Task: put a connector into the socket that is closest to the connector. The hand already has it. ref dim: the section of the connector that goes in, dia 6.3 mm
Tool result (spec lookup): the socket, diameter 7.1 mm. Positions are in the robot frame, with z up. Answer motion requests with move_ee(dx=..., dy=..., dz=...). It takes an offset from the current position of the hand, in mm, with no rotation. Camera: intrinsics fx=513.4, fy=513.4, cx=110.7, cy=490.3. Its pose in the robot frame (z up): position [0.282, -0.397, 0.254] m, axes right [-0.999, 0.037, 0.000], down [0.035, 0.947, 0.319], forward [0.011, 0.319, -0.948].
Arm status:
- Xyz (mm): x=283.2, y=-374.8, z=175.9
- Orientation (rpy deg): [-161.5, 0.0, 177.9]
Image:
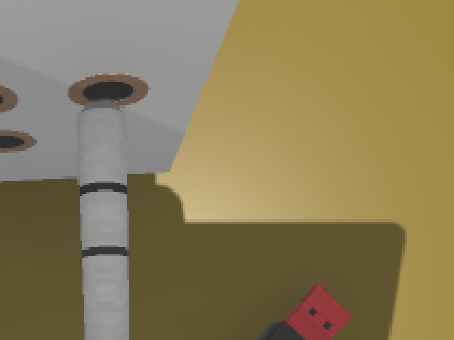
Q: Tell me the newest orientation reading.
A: [-161.5, 0.0, 177.9]
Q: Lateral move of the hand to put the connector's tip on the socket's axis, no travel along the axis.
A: move_ee(dx=-1.1, dy=0.0, dz=-6.1)
